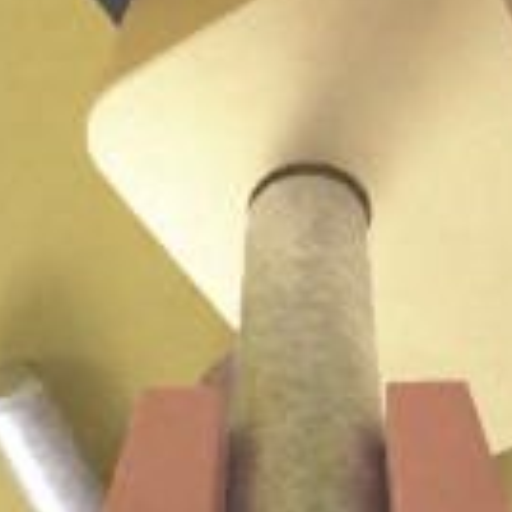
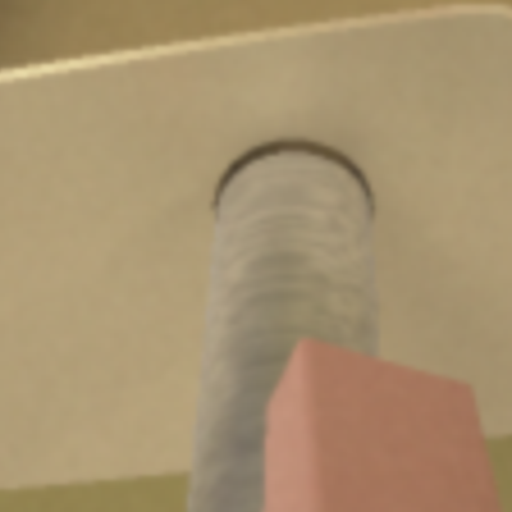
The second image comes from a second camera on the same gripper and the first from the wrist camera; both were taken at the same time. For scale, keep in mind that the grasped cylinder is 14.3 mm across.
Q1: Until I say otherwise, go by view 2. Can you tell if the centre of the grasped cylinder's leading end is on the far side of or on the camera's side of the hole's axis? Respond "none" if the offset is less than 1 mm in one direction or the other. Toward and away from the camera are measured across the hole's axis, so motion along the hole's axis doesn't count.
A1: none
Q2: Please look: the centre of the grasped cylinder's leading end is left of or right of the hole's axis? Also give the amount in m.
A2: Right, 0.0001 m
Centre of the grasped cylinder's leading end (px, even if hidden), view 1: [306, 216]
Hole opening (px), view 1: [309, 215]
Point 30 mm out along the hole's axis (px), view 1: [308, 391]
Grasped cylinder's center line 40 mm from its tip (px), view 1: [307, 468]
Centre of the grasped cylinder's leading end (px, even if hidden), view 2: [294, 207]
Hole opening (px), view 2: [293, 208]
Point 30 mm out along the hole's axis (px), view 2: [287, 425]
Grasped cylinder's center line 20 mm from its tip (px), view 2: [291, 343]
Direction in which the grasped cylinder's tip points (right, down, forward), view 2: [-0.03, -0.59, 0.81]
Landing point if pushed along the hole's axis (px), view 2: [294, 206]
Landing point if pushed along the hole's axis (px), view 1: [306, 215]
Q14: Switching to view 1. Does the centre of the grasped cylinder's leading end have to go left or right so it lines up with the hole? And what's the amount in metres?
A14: Right, 0.0003 m
